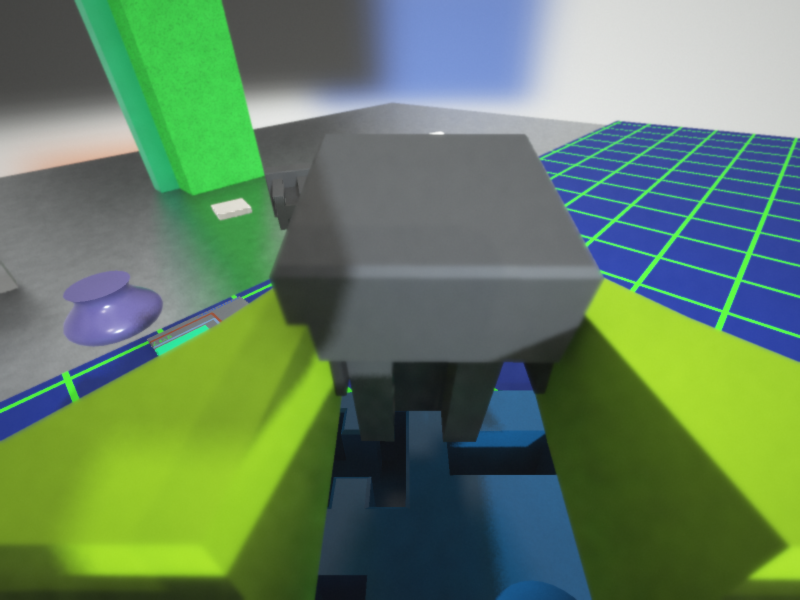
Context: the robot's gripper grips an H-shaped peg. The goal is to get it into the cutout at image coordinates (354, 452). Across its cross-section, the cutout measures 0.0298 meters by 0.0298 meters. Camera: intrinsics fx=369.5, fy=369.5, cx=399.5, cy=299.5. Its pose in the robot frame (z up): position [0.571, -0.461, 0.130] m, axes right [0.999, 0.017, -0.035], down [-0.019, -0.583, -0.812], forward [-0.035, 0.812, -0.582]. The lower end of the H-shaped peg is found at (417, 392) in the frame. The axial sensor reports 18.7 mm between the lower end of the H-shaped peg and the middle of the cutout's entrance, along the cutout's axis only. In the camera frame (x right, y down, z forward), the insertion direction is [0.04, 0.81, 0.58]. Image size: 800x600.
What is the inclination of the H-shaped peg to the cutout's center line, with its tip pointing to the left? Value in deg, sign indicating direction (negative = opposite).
1
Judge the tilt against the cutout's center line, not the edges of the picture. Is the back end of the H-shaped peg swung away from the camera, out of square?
No
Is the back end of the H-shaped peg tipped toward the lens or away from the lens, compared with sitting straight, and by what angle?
Toward the lens, 11°
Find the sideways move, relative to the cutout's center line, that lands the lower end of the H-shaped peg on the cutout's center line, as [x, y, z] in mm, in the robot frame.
[-18.5, -6.4, 0.0]
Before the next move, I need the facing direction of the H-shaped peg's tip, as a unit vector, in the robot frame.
[-0.03, 0.19, -0.98]
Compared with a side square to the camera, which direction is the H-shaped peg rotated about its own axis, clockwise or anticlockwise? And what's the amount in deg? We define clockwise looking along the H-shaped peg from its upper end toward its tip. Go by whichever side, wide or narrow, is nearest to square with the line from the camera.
Anticlockwise, 4 degrees
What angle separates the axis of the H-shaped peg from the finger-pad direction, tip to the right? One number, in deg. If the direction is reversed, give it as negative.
-2
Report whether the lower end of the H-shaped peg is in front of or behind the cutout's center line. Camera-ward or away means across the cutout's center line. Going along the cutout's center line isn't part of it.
Behind
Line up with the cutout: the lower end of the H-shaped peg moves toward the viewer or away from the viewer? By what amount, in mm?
Toward, 3.9 mm
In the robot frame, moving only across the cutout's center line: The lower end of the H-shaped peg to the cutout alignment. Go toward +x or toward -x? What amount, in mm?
-x, 18.5 mm
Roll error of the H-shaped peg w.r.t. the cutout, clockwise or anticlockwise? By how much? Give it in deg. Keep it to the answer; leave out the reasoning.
0 degrees
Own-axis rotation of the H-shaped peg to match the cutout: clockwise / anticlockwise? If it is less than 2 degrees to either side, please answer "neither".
neither
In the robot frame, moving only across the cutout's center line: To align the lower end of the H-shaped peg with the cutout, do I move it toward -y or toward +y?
-y
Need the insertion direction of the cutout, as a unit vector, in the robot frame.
[0.00, 0.00, -1.00]
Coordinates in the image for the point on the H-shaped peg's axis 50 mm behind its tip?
(425, 248)
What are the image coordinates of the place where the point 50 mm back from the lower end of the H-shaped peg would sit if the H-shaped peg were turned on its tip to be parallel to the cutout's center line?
(415, 222)
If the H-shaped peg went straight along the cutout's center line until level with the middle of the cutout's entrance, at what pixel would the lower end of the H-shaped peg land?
(417, 432)
